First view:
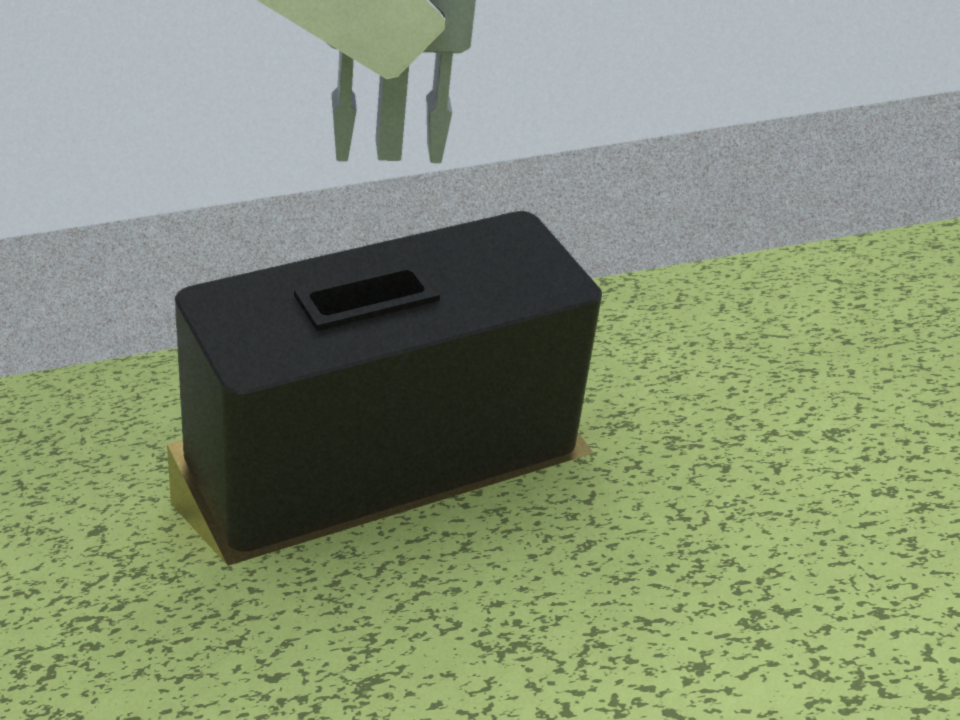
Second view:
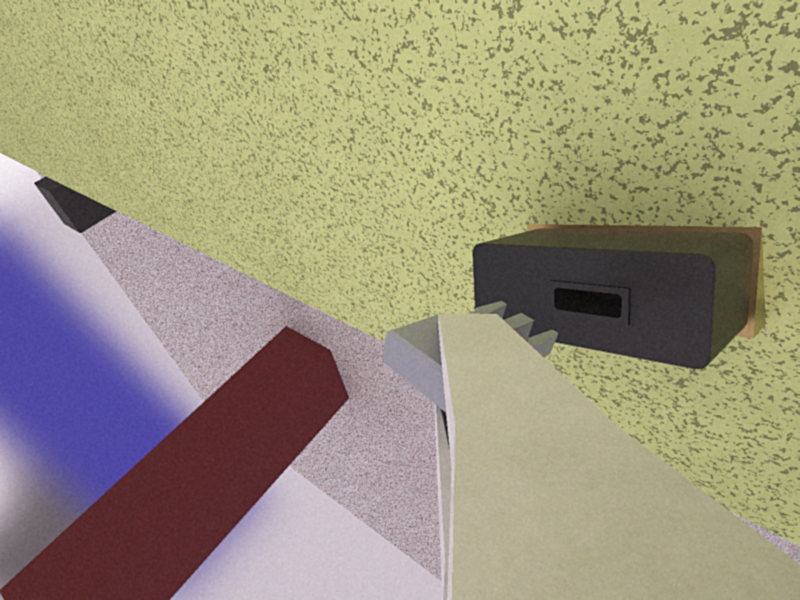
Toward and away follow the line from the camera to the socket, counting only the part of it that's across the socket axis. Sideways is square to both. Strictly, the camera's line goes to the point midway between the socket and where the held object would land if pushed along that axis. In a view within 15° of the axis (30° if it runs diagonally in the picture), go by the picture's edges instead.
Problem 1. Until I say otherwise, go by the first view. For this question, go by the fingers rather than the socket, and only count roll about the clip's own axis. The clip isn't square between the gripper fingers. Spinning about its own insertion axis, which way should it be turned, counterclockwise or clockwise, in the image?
counterclockwise
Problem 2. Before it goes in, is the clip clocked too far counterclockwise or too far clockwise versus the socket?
clockwise
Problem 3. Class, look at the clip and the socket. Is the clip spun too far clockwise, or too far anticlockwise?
clockwise
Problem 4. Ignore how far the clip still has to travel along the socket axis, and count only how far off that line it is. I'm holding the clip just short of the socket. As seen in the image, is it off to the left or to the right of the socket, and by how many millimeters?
To the right, 2.6 mm
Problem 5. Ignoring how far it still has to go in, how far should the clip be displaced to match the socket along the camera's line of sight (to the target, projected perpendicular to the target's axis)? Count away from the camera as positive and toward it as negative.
-1.1 mm
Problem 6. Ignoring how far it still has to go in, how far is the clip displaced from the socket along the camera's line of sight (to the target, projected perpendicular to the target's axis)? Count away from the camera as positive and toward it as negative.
+1.1 mm
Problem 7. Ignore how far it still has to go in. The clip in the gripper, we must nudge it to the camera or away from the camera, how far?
To the camera, 1.1 mm.
